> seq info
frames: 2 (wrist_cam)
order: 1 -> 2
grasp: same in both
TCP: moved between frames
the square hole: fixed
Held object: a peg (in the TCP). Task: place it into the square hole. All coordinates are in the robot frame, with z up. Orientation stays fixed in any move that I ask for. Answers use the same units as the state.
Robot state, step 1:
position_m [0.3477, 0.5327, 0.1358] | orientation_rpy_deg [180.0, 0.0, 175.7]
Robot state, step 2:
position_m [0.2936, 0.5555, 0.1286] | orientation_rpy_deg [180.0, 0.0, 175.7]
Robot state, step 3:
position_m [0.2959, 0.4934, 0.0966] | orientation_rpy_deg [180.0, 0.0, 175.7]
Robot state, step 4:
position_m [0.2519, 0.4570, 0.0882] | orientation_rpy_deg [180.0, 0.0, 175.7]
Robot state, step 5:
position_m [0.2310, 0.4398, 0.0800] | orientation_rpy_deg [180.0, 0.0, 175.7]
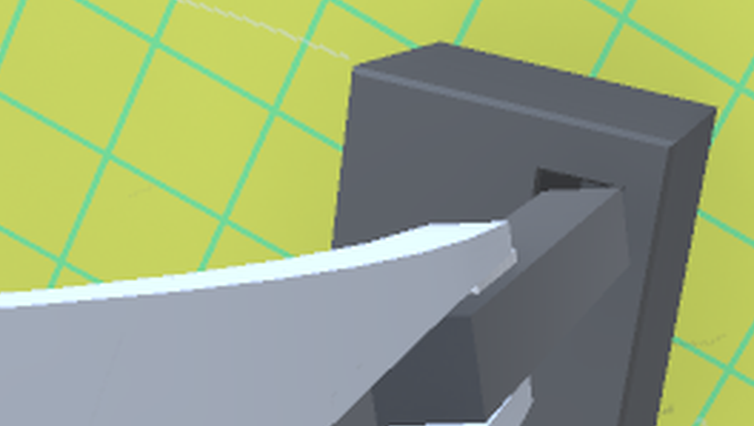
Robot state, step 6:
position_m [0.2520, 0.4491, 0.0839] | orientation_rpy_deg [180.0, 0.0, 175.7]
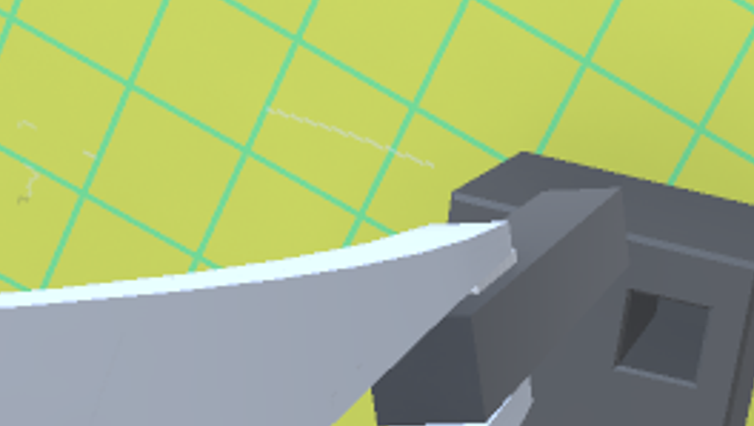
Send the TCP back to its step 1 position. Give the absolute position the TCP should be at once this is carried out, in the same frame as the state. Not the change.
[0.3477, 0.5327, 0.1358]
